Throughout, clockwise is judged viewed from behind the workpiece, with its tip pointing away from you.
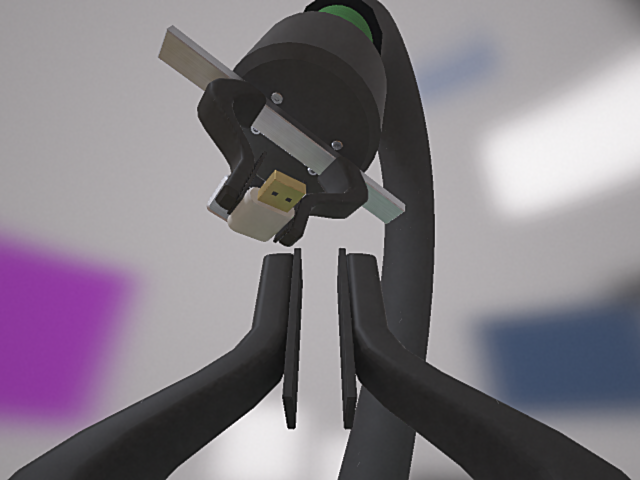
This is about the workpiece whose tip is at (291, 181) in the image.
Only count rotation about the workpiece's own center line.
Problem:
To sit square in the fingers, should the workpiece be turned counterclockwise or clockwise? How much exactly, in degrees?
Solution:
counterclockwise, 14°
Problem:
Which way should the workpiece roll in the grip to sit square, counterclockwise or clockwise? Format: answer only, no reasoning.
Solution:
counterclockwise
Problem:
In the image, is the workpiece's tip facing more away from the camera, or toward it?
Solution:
toward
